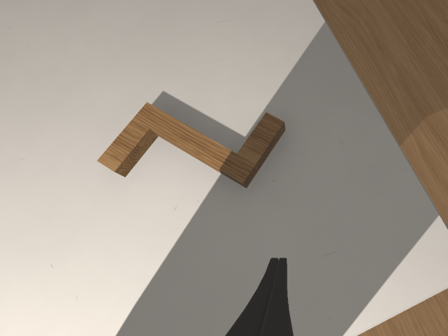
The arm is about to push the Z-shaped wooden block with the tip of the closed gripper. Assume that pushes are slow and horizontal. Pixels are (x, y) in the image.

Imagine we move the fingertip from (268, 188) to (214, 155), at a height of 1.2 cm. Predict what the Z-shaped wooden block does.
It slides along with almost no turn.
